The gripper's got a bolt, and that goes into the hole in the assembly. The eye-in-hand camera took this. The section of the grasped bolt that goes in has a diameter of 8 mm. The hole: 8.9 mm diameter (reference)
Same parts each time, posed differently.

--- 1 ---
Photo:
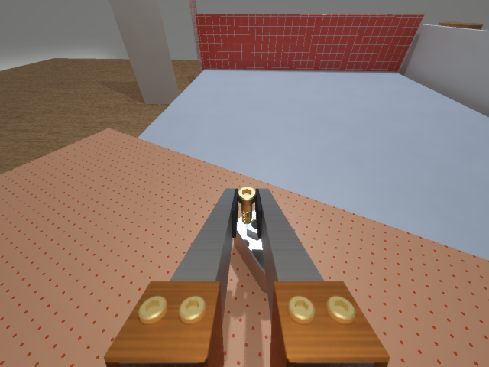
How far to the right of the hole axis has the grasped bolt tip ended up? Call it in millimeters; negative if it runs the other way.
-8.1

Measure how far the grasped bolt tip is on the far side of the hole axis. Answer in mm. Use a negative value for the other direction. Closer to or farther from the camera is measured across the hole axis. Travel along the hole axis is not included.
-5.1

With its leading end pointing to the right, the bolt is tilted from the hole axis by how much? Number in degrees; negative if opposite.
0

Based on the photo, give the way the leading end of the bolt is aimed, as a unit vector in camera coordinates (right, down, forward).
[0.00, 0.74, 0.68]

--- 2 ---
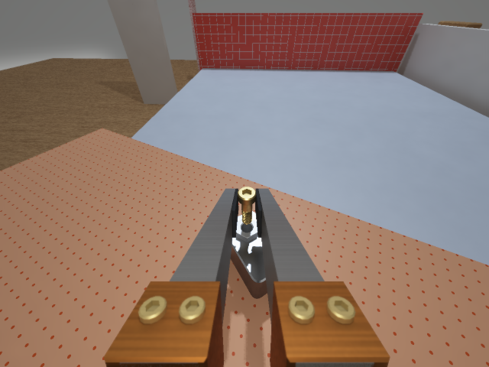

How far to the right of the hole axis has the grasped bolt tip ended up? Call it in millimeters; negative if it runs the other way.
0.0

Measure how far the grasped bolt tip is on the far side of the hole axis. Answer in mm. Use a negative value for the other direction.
0.0

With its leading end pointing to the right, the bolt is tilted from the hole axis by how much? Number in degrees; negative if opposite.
0

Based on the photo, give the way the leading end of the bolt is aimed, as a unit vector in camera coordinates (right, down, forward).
[0.00, 0.74, 0.68]

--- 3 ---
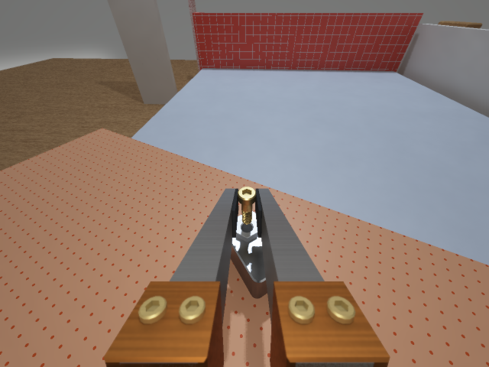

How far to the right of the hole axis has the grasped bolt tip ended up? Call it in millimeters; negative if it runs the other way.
0.0

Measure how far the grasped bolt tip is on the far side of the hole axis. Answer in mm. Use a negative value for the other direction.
0.0

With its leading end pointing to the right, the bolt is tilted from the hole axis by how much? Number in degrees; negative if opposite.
0

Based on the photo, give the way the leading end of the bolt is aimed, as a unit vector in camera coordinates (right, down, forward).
[0.00, 0.74, 0.68]

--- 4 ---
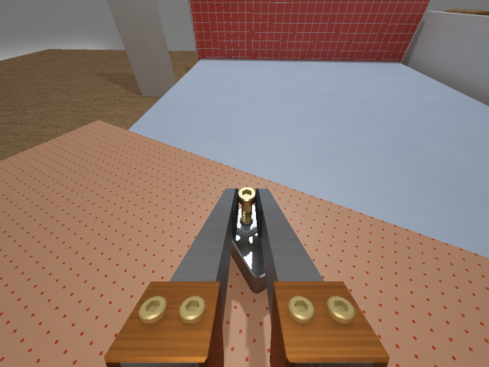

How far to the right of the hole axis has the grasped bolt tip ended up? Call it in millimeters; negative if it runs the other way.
0.2

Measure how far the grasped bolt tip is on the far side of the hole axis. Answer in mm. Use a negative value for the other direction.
0.1

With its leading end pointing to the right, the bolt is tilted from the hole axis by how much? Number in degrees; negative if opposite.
0

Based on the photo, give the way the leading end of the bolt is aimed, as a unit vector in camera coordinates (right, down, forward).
[0.00, 0.72, 0.70]
